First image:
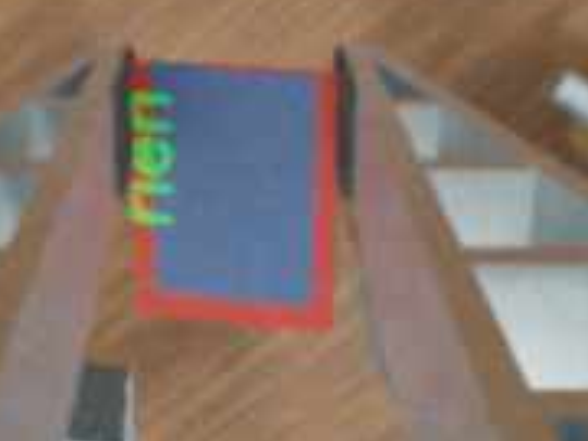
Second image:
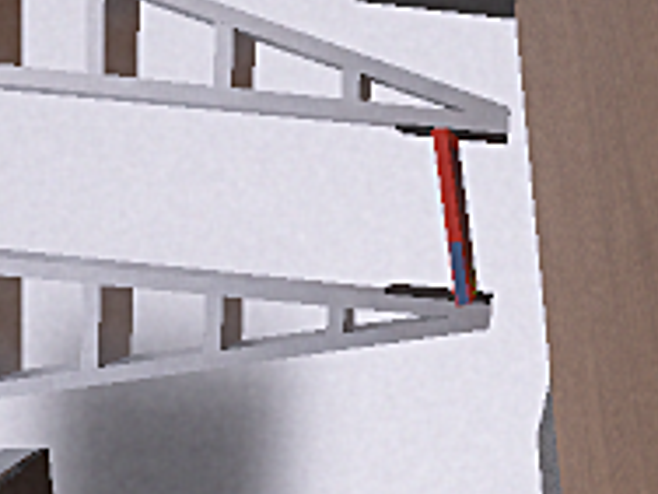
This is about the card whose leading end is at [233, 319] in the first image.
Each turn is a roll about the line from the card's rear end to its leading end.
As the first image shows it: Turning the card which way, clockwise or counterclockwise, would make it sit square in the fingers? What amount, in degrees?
counterclockwise, 13 deg
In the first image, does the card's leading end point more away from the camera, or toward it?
away
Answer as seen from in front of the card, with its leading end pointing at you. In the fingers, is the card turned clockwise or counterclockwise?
counterclockwise
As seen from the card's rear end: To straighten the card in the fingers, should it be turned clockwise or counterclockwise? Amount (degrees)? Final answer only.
counterclockwise, 13 deg
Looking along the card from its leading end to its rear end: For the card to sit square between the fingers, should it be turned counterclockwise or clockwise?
clockwise
